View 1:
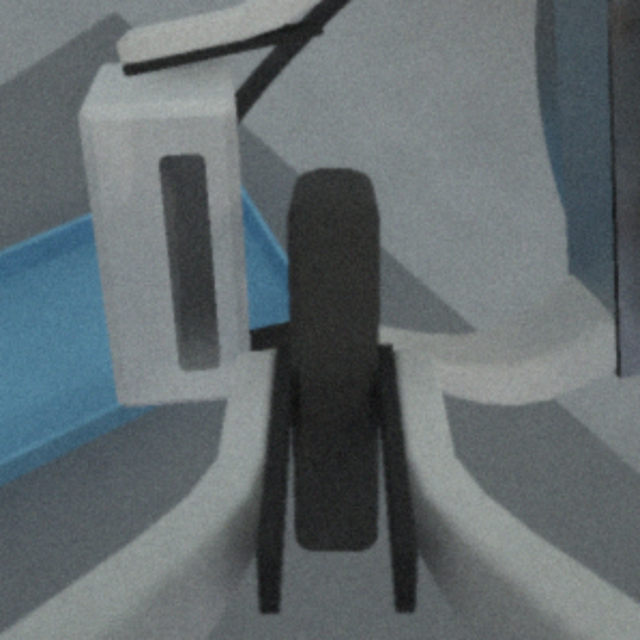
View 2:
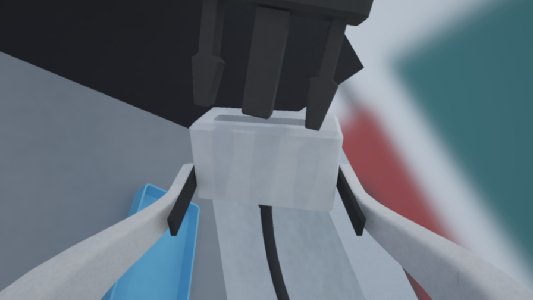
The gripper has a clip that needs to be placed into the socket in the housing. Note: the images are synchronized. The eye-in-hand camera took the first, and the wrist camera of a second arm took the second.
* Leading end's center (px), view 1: [335, 276]
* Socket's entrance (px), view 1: [191, 268]
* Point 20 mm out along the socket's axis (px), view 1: [189, 335]
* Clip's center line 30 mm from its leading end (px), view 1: [334, 355]
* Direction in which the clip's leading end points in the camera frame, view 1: [0.01, -0.30, 0.95]
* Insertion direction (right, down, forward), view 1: [-0.12, -0.44, 0.89]
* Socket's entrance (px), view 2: [266, 120]
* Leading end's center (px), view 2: [257, 115]
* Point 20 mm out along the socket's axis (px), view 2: [266, 53]
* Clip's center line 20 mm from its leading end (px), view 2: [273, 22]
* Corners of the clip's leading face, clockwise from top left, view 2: [193, 103], [202, 101], [318, 125], [319, 131]
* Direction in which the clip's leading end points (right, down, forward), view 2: [-0.18, 0.93, 0.33]
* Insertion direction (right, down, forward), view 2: [-0.01, 0.90, 0.43]
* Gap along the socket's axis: 7.8 mm
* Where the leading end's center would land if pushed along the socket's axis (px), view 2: [257, 145]
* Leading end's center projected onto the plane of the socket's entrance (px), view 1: [328, 253]

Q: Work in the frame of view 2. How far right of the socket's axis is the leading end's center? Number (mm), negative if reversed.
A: -2.4

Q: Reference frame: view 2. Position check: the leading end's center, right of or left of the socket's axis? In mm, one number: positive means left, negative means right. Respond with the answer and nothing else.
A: 2.4

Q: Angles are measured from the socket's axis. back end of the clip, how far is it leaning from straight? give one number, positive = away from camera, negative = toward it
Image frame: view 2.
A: +6°

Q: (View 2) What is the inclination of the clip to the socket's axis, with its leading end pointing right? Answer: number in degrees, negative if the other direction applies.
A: -10

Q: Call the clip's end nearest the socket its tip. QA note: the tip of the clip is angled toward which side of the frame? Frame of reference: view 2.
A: Left

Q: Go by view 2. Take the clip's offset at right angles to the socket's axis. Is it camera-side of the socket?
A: Yes.

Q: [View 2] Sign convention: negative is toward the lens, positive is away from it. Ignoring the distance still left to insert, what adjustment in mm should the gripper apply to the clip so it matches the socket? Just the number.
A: 19.5
